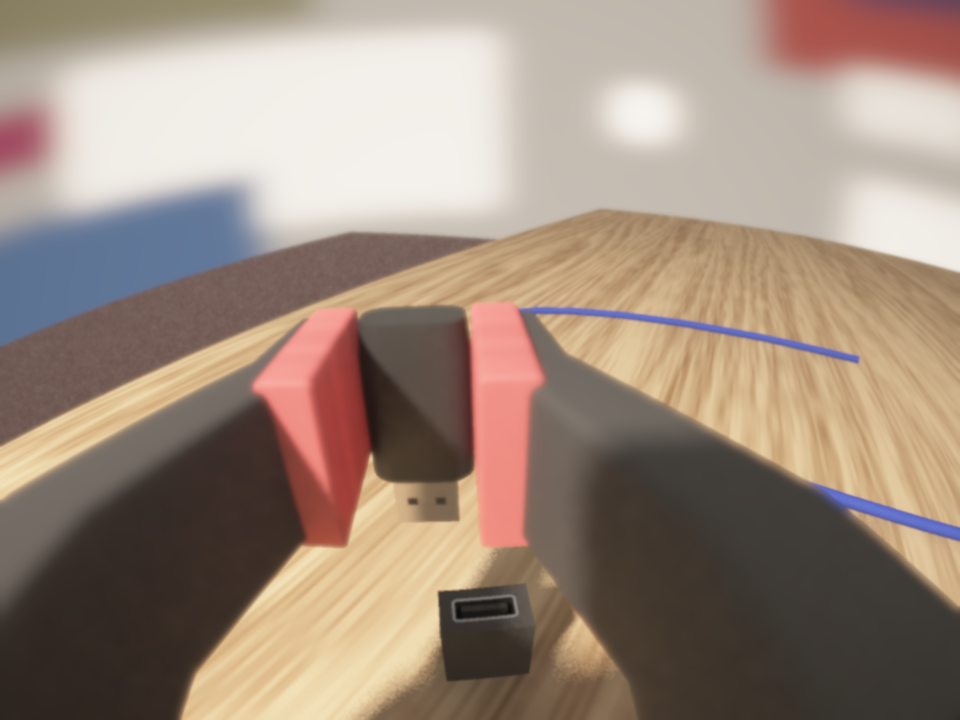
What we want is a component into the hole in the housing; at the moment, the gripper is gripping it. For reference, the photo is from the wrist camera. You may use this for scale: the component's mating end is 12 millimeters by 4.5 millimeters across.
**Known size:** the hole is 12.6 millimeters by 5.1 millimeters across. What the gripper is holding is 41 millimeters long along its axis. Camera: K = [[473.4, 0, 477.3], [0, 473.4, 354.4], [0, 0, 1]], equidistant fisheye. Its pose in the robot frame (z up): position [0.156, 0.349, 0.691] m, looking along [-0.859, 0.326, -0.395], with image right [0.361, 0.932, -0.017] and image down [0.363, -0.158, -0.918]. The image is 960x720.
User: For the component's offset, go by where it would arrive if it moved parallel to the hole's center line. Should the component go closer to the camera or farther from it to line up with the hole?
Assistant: Closer
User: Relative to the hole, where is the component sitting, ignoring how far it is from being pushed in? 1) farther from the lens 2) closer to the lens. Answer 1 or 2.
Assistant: 1
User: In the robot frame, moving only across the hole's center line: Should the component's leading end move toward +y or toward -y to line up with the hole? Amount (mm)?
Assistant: 6.7 mm +y
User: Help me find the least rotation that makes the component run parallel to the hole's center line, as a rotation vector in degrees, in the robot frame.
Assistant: [0, 0, 0]
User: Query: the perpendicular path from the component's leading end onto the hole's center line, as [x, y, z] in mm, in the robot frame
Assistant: [11.9, 6.7, 0.0]
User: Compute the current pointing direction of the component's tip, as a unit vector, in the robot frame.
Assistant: [0.00, 0.00, -1.00]
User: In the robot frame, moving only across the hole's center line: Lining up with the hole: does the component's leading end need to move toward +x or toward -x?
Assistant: +x
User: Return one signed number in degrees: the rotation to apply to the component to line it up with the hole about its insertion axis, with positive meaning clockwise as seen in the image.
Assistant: -3
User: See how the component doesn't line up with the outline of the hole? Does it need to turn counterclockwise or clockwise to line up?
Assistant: counterclockwise
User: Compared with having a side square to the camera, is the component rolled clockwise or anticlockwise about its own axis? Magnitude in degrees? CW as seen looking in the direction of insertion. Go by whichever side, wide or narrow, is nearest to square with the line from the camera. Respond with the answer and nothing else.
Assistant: 6 deg clockwise
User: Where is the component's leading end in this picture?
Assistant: (429, 515)
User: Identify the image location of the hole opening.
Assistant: (484, 608)
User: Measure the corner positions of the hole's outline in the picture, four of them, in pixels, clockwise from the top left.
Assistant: (453, 601), (512, 596), (516, 614), (455, 620)
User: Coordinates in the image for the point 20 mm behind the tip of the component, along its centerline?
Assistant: (421, 430)
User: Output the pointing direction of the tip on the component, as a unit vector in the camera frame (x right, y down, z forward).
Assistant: [0.02, 0.92, 0.40]
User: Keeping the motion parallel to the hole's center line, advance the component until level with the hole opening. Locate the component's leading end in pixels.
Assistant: (436, 577)
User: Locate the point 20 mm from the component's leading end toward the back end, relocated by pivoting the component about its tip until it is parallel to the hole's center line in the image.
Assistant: (421, 430)
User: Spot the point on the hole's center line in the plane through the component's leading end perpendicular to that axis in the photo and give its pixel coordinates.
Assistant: (483, 546)
